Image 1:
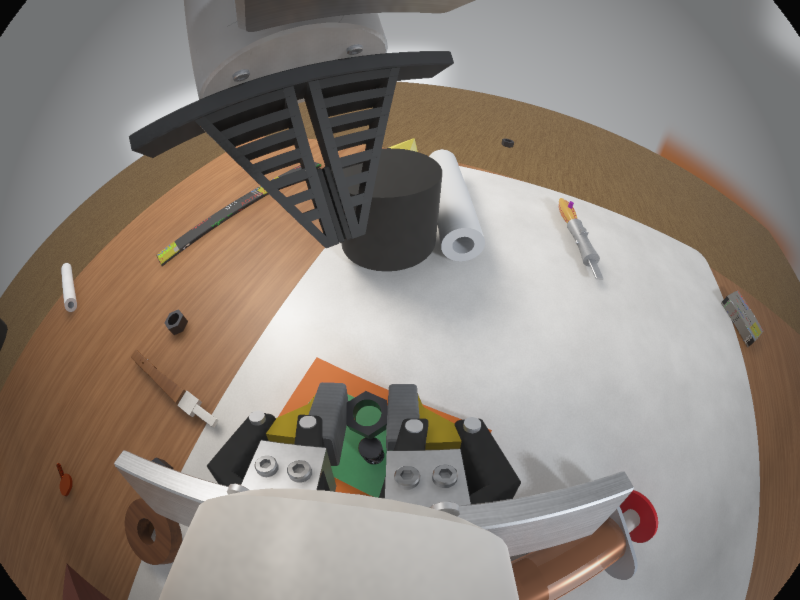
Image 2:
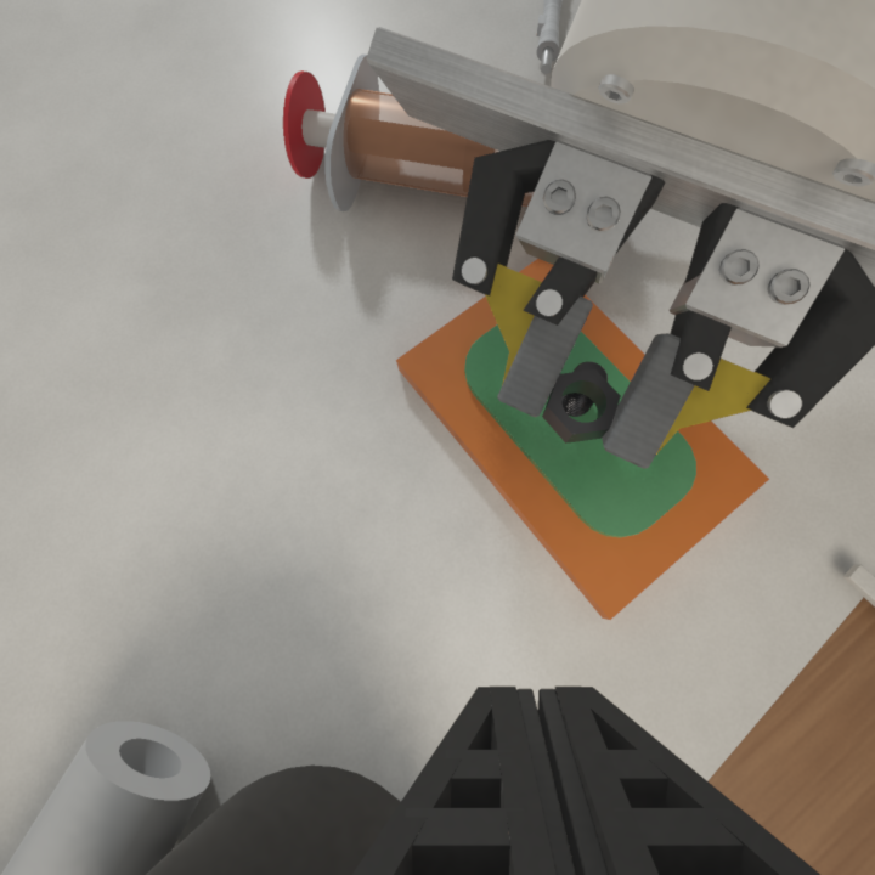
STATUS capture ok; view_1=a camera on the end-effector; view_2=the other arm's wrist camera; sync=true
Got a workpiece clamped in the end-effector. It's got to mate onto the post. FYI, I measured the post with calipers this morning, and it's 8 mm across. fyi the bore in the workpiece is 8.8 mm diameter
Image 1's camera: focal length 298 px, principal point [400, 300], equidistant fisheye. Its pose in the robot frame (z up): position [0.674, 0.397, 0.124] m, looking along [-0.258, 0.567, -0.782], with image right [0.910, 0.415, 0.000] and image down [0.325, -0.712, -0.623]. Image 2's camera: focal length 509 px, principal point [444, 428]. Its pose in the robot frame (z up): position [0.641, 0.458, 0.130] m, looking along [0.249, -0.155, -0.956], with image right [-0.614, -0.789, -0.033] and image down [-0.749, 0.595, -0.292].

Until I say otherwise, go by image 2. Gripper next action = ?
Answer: Shift the workpiece 4.1 mm right and 8.7 mm up in the image. Then guide it straight on.
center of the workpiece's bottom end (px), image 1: [369, 418]
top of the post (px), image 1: [369, 447]
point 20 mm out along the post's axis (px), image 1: [362, 434]
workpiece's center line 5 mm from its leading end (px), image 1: [367, 414]
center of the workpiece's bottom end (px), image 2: [576, 412]
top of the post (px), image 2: [590, 377]
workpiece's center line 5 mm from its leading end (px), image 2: [582, 404]
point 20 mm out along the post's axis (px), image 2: [617, 334]
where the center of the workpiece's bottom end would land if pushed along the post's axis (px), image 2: [574, 414]
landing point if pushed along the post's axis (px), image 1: [369, 419]
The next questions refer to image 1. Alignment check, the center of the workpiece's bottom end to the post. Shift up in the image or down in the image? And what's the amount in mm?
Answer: down, 9.6 mm
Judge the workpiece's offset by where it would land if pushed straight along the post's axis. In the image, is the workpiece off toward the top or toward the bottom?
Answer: Top
